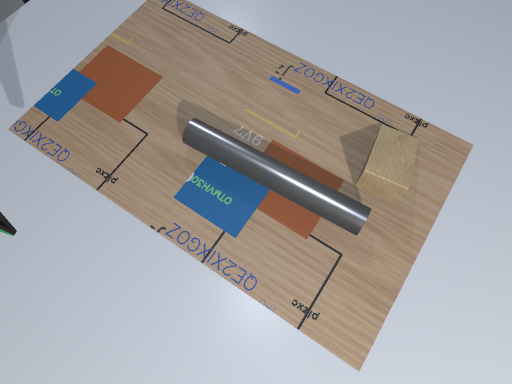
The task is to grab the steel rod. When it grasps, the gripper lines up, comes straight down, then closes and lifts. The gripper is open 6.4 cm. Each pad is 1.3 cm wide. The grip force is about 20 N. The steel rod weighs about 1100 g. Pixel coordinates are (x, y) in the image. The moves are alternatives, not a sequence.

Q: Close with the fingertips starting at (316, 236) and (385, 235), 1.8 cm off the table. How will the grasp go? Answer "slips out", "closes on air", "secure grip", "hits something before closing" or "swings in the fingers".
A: slips out

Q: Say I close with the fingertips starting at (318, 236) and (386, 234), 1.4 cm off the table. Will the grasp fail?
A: Yes.

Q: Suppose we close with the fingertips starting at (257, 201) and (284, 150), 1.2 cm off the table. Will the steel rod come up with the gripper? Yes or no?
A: Yes
